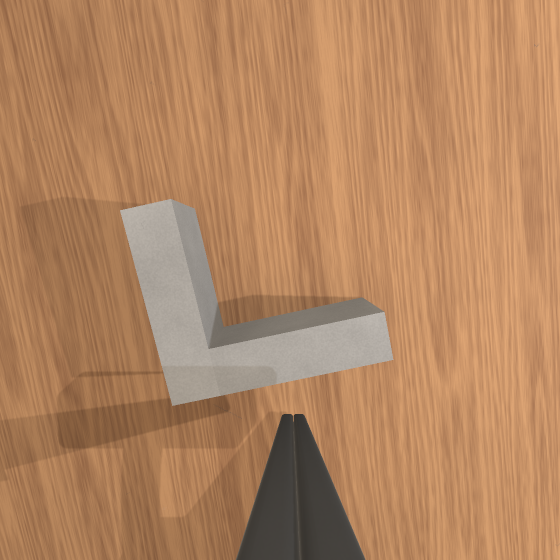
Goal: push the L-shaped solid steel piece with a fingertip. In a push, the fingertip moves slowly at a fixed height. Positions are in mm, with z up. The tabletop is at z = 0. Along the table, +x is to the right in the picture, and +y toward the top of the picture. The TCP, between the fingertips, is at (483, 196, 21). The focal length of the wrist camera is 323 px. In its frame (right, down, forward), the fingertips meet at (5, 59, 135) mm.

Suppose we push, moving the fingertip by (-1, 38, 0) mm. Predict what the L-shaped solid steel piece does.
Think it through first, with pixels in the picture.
The push goes from (293, 421) to (290, 332).
In the picture, it goes mostly up.
The center of mass is at (238, 319).
The push's line passes right of the center of mass.
Pushing up, right of the center of mass, turns it counterclockwise.
Answer: It slides, and turns counterclockwise by about 15° (seen from above).
